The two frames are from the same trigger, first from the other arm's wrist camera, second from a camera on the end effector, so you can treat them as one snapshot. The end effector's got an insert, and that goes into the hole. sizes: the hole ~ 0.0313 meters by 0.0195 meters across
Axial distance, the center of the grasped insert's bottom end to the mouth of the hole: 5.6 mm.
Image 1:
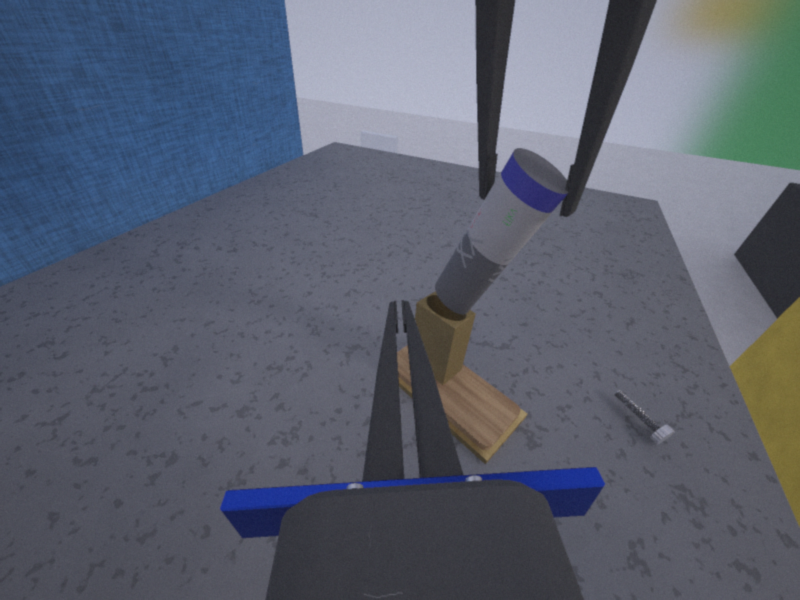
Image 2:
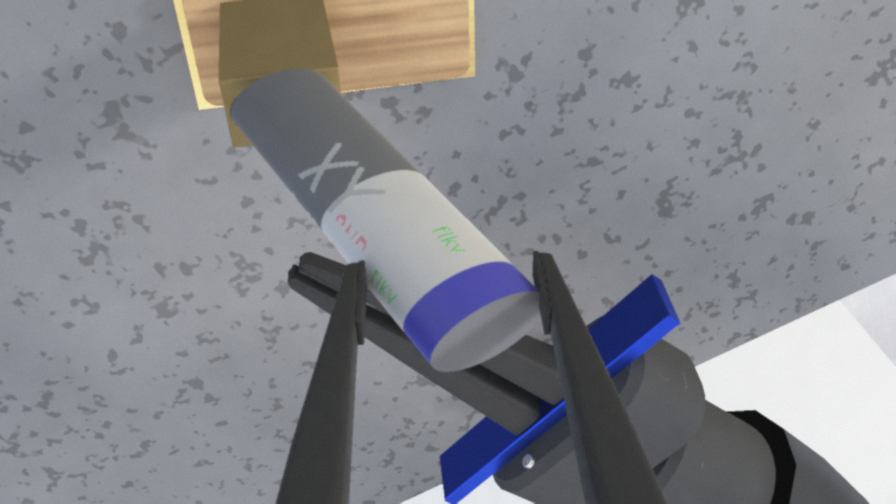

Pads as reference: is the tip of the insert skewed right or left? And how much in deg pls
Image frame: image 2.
Left, 30 deg
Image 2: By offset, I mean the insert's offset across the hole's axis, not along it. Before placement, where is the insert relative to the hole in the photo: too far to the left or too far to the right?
It's too far to the left.
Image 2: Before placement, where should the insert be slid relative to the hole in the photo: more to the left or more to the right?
It should be slid more to the right.
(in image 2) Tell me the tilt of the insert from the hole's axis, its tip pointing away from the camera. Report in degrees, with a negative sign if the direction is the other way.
-4
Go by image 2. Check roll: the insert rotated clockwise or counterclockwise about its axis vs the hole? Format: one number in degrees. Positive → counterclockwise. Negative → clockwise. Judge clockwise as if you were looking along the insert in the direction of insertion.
0
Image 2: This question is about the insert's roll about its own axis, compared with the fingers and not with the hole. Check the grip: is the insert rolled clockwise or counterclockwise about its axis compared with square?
Clockwise
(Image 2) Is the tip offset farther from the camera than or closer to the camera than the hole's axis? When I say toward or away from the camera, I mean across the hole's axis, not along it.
Closer
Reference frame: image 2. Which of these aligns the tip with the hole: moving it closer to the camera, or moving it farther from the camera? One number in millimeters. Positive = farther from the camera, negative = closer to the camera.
6
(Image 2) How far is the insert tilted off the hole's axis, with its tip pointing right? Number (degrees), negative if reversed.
-22
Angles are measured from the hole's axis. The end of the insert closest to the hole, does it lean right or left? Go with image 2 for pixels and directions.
It leans left.
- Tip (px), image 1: [451, 296]
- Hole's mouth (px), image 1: [445, 307]
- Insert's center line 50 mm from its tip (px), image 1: [484, 250]
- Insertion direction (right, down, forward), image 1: [-0.05, 0.77, 0.63]
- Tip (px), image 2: [280, 99]
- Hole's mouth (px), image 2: [284, 108]
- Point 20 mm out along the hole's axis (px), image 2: [288, 143]
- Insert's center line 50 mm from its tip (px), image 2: [365, 194]
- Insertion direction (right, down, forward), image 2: [-0.20, -0.60, 0.77]
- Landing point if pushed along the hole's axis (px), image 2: [279, 90]
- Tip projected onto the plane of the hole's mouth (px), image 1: [450, 303]
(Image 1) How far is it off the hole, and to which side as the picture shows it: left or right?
3 mm to the right
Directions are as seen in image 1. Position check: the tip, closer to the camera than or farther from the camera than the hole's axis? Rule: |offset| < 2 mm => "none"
Farther
